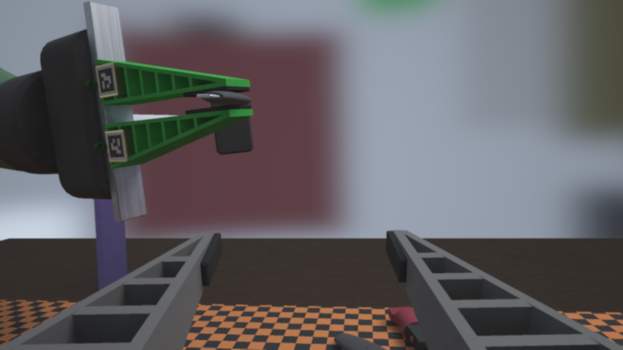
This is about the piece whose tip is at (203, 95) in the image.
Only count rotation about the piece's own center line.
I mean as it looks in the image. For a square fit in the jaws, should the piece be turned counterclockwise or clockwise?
Counterclockwise

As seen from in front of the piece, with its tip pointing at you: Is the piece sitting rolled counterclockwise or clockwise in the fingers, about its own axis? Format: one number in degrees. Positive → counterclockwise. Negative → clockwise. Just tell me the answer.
-6
